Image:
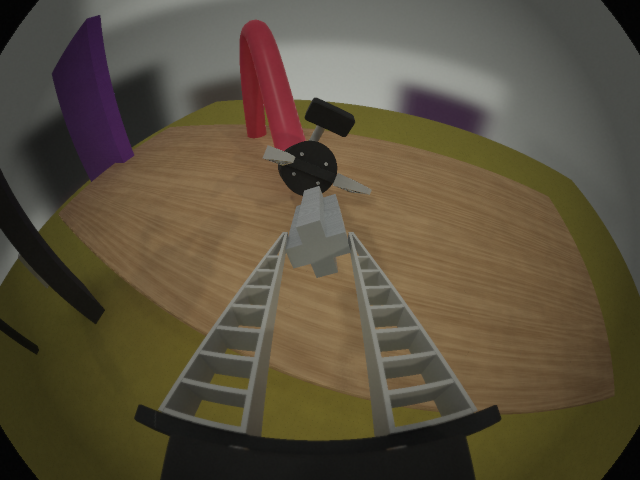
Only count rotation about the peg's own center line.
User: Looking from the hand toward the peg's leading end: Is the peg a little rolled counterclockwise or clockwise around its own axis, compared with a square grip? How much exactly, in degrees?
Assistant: 18.4 degrees counterclockwise
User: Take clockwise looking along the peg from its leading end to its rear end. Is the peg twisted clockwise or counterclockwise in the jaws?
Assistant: clockwise
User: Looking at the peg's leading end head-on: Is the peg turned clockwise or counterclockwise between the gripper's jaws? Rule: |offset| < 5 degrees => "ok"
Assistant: clockwise
